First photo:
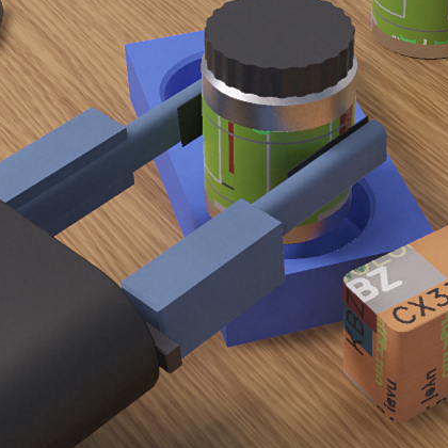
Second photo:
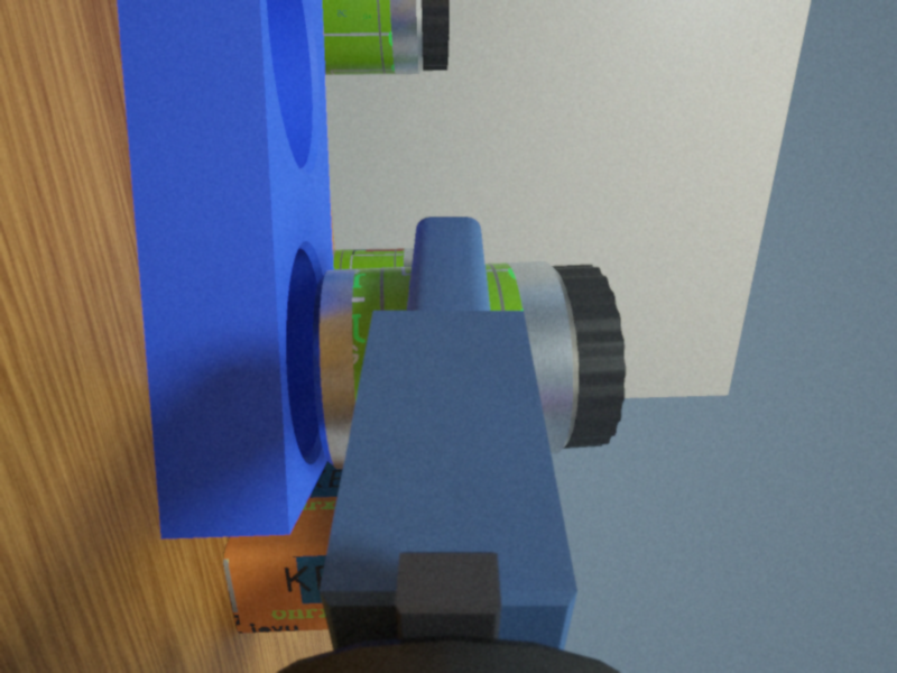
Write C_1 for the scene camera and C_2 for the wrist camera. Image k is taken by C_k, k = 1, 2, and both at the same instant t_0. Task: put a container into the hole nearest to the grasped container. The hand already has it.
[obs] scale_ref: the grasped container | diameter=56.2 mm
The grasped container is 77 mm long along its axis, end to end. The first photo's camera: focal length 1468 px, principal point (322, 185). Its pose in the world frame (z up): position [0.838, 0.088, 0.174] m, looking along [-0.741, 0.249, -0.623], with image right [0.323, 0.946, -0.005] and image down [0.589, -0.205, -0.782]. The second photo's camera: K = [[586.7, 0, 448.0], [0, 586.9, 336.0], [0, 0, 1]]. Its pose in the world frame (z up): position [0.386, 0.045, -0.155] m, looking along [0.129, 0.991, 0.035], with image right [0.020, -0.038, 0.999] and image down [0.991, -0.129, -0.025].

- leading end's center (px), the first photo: (278, 202)
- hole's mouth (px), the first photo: (292, 203)
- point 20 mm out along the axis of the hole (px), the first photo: (291, 163)
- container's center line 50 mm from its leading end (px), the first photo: (279, 93)
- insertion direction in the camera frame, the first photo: [0.01, 0.78, 0.62]
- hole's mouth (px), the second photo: (312, 352)
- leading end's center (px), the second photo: (327, 369)
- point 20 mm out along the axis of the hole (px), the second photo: (379, 350)
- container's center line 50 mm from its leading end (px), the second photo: (500, 359)
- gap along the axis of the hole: 5.5 mm
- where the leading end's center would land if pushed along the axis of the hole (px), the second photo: (308, 369)
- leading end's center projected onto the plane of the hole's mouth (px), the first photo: (278, 213)
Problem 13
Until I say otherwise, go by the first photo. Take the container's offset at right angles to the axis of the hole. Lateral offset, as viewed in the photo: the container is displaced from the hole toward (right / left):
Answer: Left
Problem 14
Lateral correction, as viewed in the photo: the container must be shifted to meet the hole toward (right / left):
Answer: Right
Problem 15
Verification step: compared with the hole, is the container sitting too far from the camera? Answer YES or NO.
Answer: NO
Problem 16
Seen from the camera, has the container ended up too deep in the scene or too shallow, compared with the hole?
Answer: Too shallow
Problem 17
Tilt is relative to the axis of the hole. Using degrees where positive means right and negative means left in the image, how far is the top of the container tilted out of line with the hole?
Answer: 2°
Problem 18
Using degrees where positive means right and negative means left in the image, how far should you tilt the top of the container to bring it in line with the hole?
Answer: -2°
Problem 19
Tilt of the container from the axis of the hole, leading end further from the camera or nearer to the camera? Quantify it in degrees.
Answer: nearer, 2°
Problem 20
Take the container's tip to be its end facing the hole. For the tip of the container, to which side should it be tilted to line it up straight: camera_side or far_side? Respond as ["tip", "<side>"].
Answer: ["tip", "far_side"]
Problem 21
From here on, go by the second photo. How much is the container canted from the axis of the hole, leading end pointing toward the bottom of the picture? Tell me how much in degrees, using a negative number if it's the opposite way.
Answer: 2
